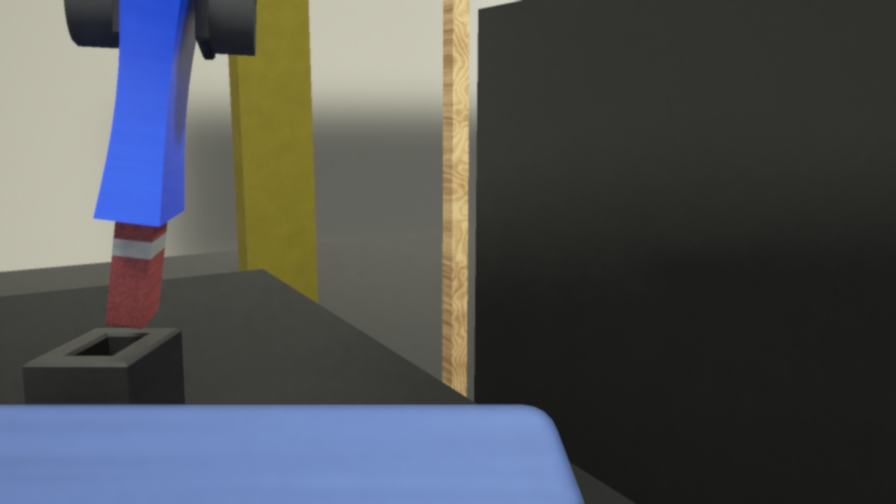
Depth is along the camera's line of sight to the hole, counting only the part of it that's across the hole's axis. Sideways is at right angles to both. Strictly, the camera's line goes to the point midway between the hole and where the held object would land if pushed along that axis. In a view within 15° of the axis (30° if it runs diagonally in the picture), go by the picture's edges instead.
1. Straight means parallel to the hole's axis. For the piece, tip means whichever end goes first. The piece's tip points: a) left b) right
a
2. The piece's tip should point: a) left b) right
b
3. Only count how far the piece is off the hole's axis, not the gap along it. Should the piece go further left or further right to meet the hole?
left
